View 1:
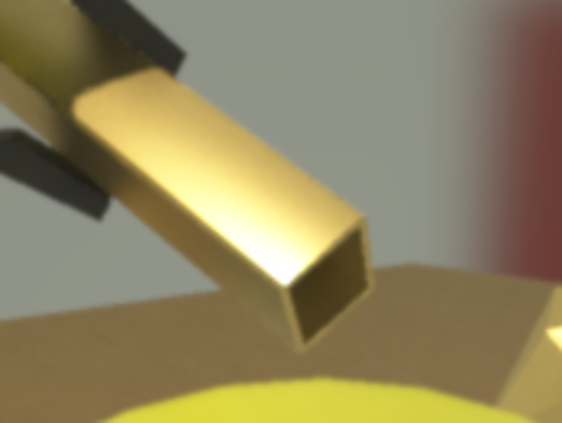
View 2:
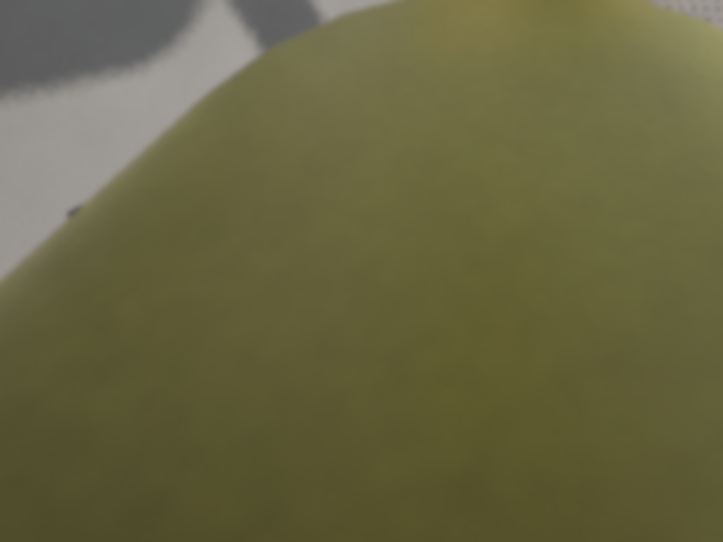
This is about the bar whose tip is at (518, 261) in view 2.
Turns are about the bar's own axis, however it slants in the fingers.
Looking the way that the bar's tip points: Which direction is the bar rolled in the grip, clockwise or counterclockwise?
Counterclockwise
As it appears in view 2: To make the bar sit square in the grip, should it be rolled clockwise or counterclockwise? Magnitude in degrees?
Clockwise, 30°
